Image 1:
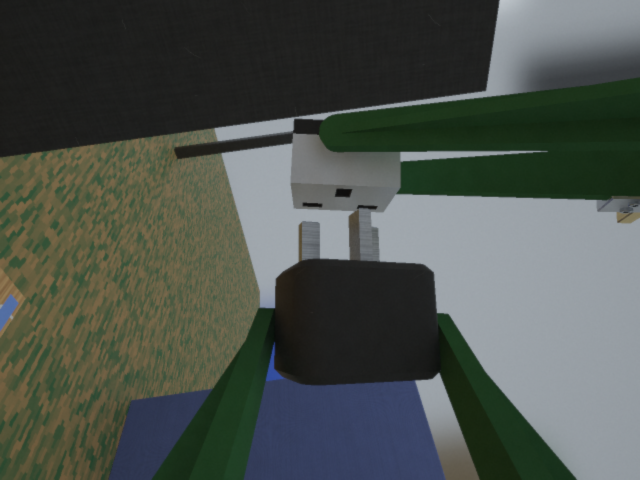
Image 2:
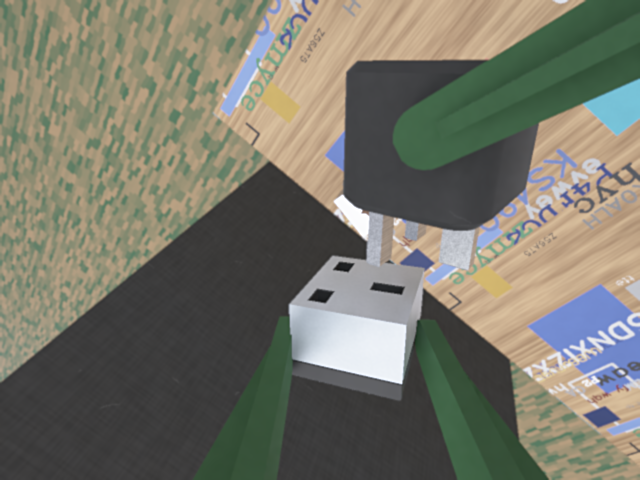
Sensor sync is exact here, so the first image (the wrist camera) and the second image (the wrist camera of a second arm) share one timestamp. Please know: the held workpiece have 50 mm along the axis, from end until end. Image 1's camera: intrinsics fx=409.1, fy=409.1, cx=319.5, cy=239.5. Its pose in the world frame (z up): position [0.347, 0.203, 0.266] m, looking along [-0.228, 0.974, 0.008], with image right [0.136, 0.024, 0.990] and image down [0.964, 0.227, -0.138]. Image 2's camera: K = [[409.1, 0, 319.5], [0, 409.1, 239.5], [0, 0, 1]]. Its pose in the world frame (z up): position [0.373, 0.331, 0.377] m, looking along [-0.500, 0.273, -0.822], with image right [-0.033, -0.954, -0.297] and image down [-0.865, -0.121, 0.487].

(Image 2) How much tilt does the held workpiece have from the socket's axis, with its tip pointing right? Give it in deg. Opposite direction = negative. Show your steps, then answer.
Tip at (429, 257)
30 mm back along its center line: (442, 147)
If it were straight, that would be at (439, 146)
The difference has a component of 2.4 px right
At about 4.16 px/mm, that's 2.4 / 4.16 = 0.6 mm
Its tail end leans asin(0.6 / 30) = 1° that way, so its tip points left
Final answer: -1

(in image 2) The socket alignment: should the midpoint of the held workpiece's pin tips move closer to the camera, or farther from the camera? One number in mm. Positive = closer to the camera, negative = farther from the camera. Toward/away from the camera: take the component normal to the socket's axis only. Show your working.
Image 2: tip at (429, 257), socket at (363, 284)
Image 1: tip at (349, 217), socket at (341, 199)
Let g be the gap along the axis, d the offset away from image 2's camera, and s the offset to the right in image 2
s ≈ 18.3 mm
In image 2 it looks 8.2 mm out along the axis: 0.9 g + 0.44 d - 0.04 s = 8.2
In image 1 it looks 2.8 mm across the axis (right is positive): -1.0 d - 0.09 s = 2.8
Solving: g = 12.1 mm, d = -4.4 mm
Final answer: -4.4

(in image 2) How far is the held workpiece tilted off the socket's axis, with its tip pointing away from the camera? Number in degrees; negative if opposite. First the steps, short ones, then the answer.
Tip at (429, 257)
30 mm back along its center line: (442, 147)
If it were straight, that would be at (439, 146)
The difference has a component of 0.9 px closer to the camera
At about 0.61 px/mm, that's 0.9 / 0.61 = 1.5 mm
Its tail end leans asin(1.5 / 30) = 3° that way, so its tip points farther from the camera
Final answer: 3

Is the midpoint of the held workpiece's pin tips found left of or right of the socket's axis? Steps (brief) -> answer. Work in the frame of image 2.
Tip at (429, 257), socket at (363, 284)
Gap along the axis ≈ 12.1 mm
Pushed straight in, it lands at (425, 296)
Its miss has a component of 63.2 px right
Scale that way ≈ 3.44 px/mm
Offset = 63.2 / 3.44 = 18.4 mm
Final answer: Right

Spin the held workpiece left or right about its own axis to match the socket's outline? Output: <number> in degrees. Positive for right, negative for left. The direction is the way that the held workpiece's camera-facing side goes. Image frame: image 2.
17

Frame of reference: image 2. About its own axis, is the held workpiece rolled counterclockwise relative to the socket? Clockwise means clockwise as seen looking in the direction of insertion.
No
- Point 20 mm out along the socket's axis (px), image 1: (340, 251)
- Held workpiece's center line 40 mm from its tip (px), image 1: (353, 343)
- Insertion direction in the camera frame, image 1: [0.04, -0.98, 0.20]
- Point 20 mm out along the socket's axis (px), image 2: (365, 221)
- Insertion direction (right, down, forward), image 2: [0.01, 0.94, 0.34]
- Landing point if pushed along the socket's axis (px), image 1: (350, 182)
